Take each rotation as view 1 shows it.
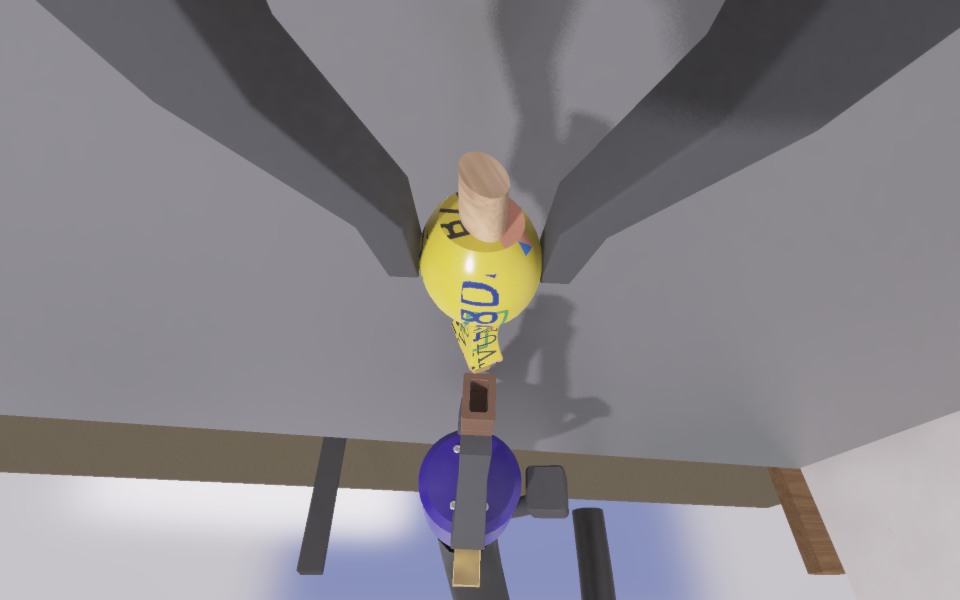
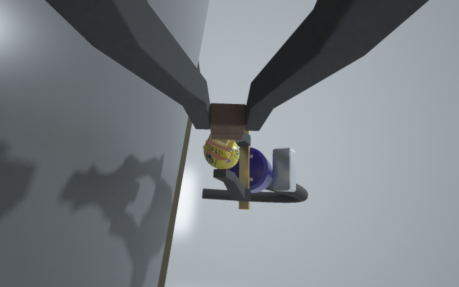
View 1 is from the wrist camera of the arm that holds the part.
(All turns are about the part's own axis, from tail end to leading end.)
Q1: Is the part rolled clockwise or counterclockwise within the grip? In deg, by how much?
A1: 23° counterclockwise
